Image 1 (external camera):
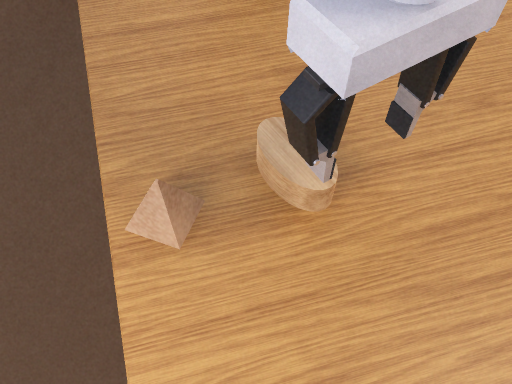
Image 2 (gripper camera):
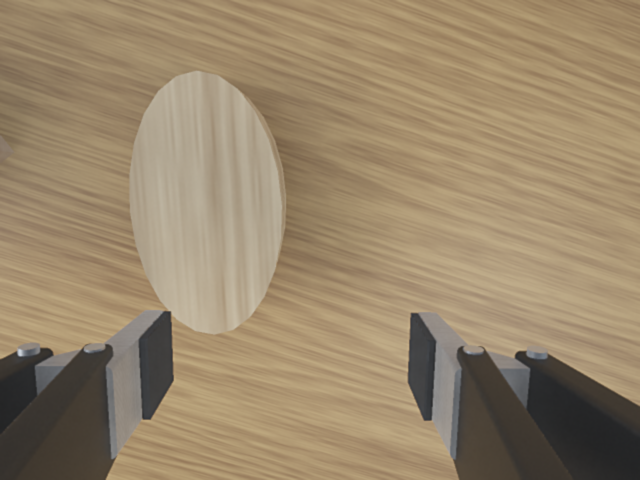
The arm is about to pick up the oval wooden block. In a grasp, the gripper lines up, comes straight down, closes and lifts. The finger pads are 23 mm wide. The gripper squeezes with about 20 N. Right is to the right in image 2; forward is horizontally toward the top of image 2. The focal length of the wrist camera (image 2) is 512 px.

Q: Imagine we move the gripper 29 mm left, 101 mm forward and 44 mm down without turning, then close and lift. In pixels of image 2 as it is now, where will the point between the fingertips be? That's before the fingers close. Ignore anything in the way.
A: [213, 33]

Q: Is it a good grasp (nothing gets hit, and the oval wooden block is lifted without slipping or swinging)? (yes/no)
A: no
